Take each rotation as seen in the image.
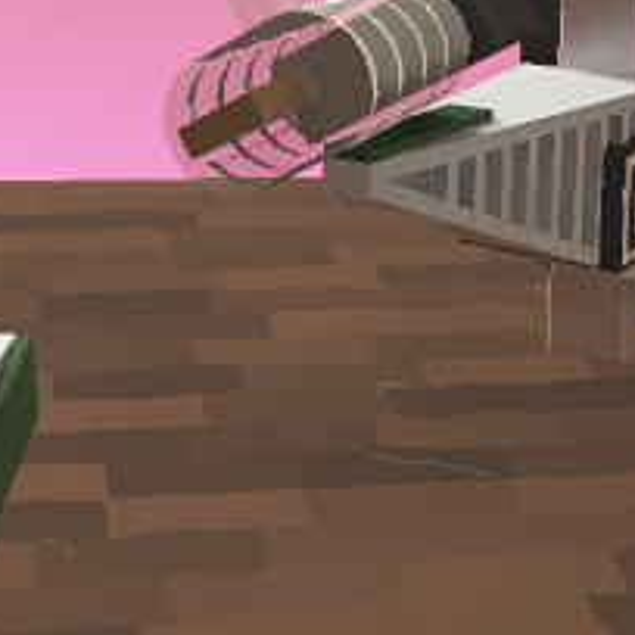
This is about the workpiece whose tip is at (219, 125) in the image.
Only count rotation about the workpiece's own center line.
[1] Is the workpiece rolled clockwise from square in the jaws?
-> No
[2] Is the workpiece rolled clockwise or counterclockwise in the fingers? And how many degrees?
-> Counterclockwise, 30 deg
